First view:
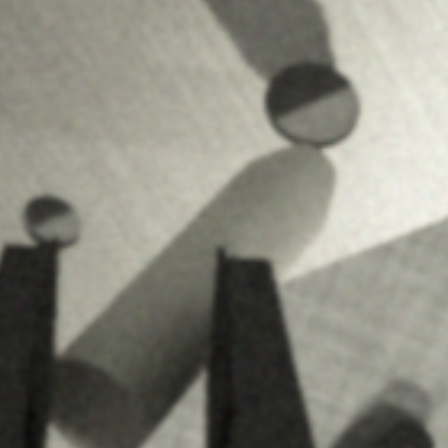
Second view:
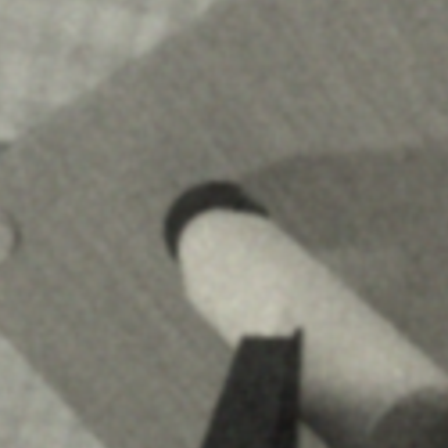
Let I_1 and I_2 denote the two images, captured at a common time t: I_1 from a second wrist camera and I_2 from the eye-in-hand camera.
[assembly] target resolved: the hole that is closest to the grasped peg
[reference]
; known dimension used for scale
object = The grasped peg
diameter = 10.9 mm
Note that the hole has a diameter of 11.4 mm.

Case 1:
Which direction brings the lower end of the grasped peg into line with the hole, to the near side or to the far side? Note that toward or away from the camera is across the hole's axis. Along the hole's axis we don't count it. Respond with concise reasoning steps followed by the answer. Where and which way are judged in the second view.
The second view: tip at (213, 244), hole at (216, 229)
The first view: tip at (307, 171), hole at (311, 106)
Let g be the gap along the axis, d the offset away from the second view's camera, and s the offset to the right in the second view
s ≈ -0.6 mm
In the second view it looks 1.4 mm out along the axis: 0.43 g + 0.9 d = 1.4
In the first view it looks 7.1 mm out along the axis: 0.47 g - 0.83 d + 0.3 s = 7.1
Solving: g = 9.9 mm, d = -3.2 mm
=> Far side
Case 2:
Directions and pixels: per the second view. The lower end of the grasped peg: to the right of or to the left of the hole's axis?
Left
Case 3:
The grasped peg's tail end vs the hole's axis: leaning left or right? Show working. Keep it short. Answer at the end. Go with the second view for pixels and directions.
Tip at (213, 244)
30 mm back along its center line: (343, 370)
If it were straight, that would be at (242, 401)
The difference has a component of 105.8 px right
At about 11.94 px/mm, that's 105.8 / 11.94 = 8.9 mm
Its tail end leans asin(8.9 / 30) = 17° that way, so its tip points left
=> Right
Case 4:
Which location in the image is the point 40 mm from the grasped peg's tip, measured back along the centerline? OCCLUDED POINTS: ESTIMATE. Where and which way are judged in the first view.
(119, 379)
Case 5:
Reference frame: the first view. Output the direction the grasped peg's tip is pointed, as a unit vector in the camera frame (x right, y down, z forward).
[0.49, -0.41, 0.77]
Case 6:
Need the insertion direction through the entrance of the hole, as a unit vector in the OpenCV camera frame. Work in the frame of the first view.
[0.21, -0.42, 0.88]
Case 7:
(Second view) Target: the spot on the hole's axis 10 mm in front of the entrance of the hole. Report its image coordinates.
(225, 272)
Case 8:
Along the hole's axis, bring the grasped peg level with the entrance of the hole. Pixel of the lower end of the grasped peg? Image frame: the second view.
(205, 203)
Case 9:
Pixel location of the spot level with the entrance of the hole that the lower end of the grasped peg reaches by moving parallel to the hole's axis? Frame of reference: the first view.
(319, 130)
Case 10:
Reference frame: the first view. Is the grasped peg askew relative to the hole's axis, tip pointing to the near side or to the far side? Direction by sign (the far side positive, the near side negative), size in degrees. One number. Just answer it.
-6
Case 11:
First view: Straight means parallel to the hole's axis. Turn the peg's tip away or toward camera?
away
